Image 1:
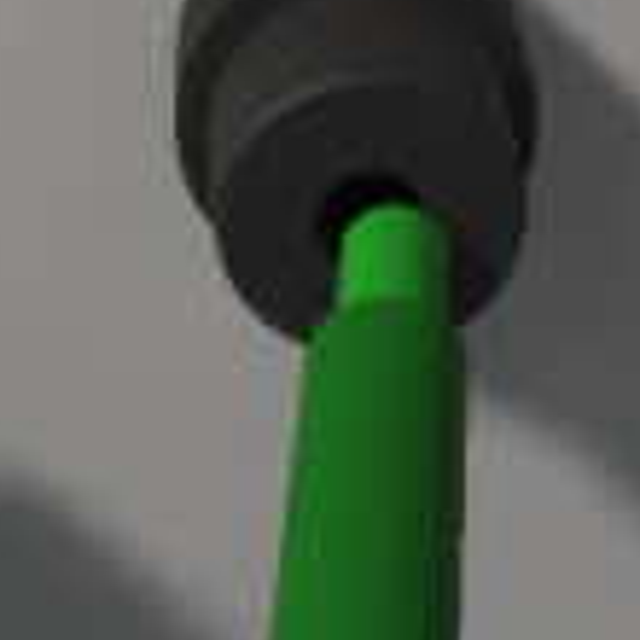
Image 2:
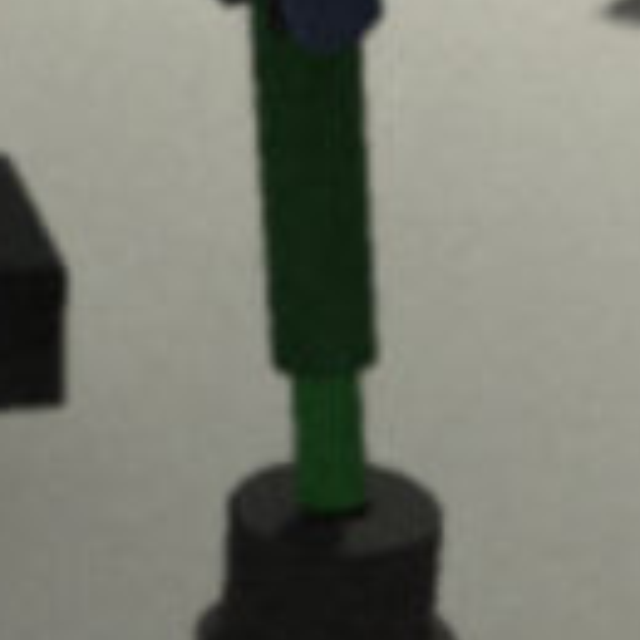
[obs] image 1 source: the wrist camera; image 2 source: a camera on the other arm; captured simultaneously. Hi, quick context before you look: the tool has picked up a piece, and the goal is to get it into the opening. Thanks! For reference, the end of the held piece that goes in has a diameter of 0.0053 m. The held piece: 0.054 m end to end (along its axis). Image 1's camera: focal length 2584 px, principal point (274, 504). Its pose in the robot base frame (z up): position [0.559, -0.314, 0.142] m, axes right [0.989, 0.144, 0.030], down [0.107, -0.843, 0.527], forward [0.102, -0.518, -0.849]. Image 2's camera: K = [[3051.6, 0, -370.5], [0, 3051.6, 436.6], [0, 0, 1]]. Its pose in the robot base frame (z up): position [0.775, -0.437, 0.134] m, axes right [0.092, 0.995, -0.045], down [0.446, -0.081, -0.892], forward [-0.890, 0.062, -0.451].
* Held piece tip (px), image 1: (395, 249)
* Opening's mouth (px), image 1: (370, 222)
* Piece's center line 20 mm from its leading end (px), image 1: (377, 475)
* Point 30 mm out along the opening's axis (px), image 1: (416, 538)
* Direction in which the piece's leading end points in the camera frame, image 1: [0.08, -0.58, 0.81]
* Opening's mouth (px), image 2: (335, 504)
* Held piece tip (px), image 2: (332, 497)
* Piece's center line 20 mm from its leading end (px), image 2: (317, 246)
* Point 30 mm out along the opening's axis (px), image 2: (360, 134)
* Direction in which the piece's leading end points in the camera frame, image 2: [0.14, 0.92, 0.37]
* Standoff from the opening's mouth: 1 mm
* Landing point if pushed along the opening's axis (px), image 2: (331, 513)
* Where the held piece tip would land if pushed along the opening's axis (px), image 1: (393, 237)
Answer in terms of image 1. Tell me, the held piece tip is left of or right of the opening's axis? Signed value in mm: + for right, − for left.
1
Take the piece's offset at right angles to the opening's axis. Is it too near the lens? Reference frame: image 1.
No
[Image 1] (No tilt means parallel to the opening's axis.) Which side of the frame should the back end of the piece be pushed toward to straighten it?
Right
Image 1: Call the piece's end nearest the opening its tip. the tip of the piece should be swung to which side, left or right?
left
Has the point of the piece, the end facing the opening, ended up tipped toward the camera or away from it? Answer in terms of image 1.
Toward the camera
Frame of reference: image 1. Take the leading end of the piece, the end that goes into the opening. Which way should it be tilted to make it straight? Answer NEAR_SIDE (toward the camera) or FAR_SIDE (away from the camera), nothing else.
FAR_SIDE
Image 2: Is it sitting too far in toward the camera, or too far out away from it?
Too far in toward the camera
